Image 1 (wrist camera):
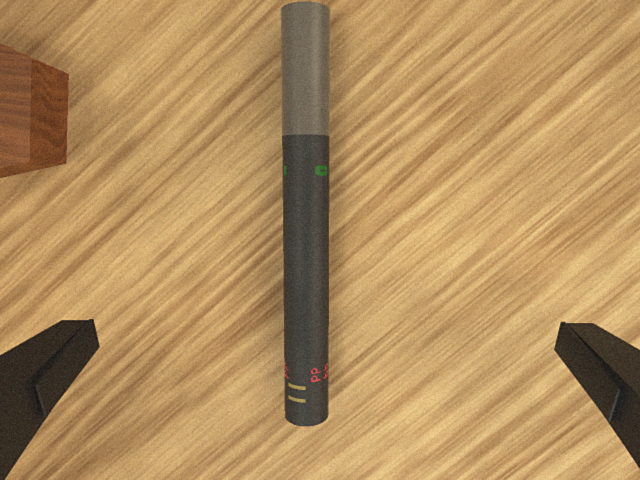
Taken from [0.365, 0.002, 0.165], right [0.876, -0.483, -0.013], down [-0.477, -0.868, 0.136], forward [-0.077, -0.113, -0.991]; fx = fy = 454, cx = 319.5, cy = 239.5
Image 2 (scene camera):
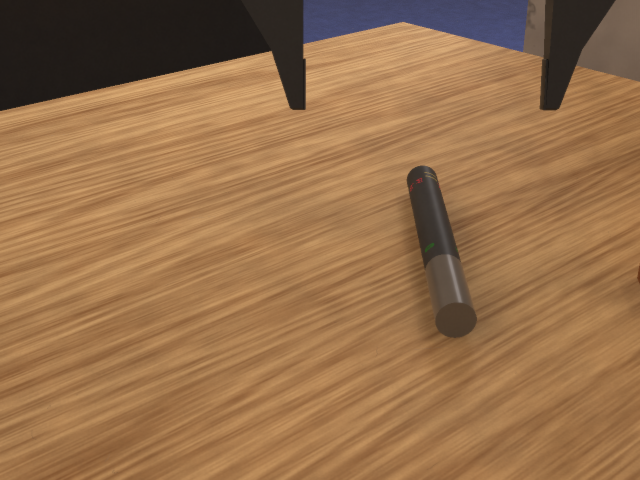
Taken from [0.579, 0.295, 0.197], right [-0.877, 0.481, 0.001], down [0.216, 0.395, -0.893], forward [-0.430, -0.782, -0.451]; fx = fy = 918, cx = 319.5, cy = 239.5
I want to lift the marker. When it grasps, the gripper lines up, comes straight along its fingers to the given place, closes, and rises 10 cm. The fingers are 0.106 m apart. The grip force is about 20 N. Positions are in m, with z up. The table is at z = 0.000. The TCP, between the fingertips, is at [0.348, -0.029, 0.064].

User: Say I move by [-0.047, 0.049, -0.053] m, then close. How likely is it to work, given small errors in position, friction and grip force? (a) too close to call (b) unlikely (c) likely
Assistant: b
